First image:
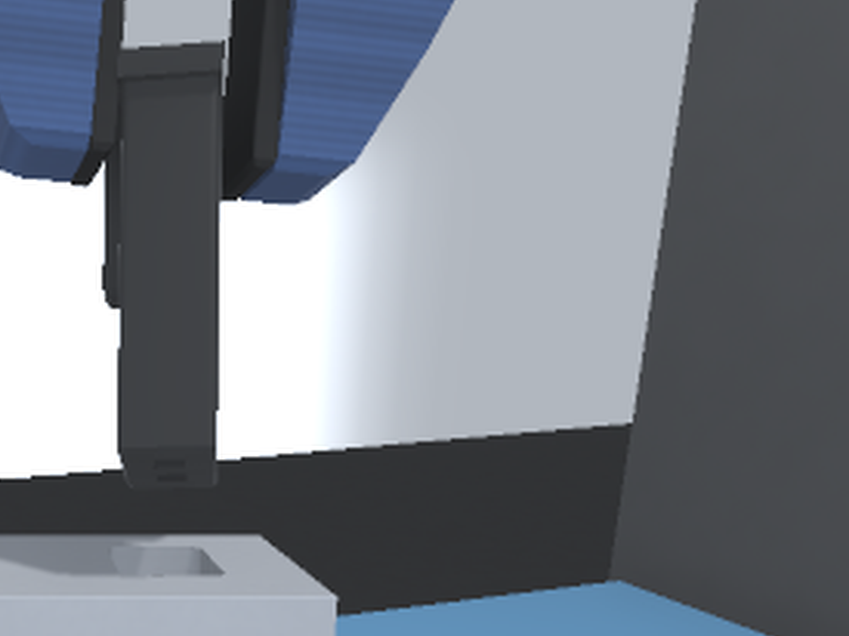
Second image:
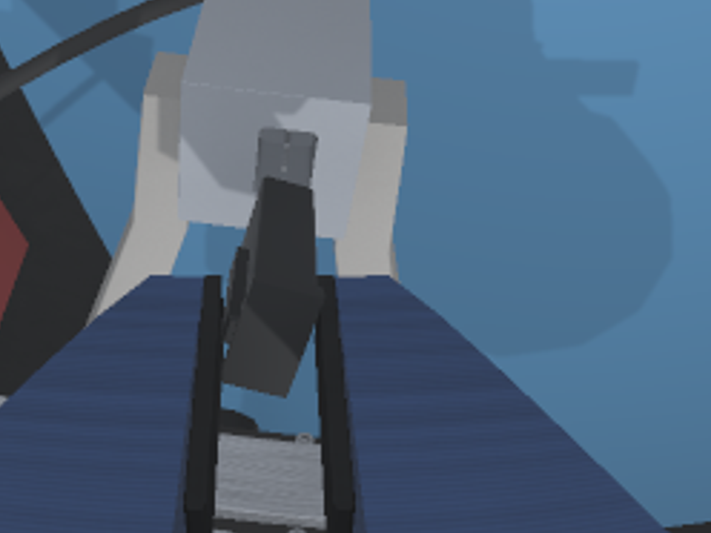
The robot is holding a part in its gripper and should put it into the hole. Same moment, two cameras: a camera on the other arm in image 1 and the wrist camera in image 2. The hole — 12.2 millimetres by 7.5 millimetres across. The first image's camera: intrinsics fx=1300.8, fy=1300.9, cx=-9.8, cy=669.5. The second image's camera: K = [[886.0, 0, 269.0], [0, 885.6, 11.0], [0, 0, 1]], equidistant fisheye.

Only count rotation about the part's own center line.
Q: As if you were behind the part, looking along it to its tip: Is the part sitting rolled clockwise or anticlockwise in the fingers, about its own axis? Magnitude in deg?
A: 16 degrees clockwise
